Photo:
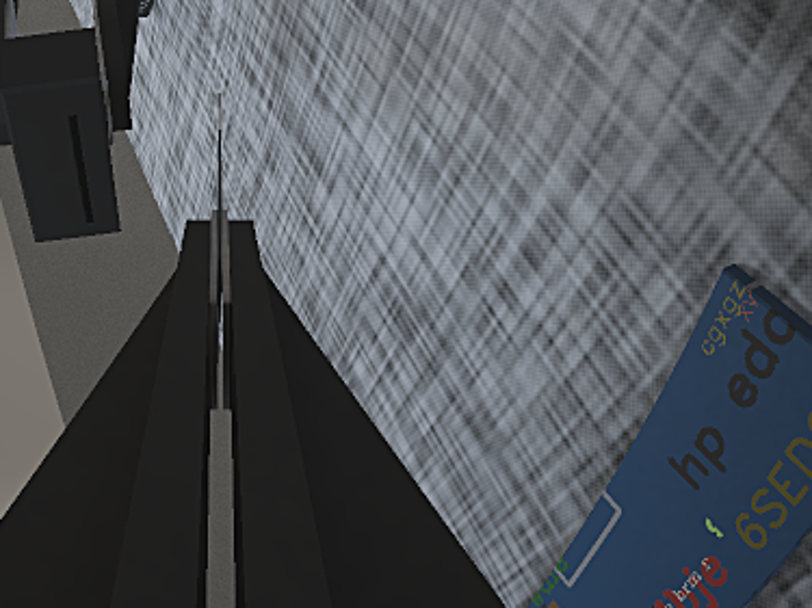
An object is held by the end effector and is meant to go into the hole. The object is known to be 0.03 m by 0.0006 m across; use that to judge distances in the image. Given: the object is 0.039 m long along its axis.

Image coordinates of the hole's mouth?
[82, 173]
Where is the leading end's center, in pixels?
[218, 152]
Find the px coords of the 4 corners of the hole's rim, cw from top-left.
[68, 116], [76, 115], [94, 223], [87, 224]
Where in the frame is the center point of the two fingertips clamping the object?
[219, 251]
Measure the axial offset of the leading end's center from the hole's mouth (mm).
2
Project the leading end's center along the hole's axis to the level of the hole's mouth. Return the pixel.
[216, 146]
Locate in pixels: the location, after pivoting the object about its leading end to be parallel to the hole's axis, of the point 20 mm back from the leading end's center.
[238, 228]
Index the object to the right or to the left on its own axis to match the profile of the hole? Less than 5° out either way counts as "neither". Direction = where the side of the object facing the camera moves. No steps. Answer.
neither
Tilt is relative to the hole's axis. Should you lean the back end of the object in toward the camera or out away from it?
away
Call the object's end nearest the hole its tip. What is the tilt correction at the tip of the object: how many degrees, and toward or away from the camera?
2° toward the camera
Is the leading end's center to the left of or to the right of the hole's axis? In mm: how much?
27 mm right
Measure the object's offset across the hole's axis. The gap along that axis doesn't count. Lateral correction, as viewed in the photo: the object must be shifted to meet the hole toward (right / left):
Left
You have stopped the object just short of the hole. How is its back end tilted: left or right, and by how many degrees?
Left, 10°
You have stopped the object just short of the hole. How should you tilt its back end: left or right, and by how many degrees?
Right, 10°
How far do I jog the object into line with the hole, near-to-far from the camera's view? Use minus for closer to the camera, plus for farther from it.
+1 mm
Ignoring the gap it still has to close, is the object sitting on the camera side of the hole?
Yes
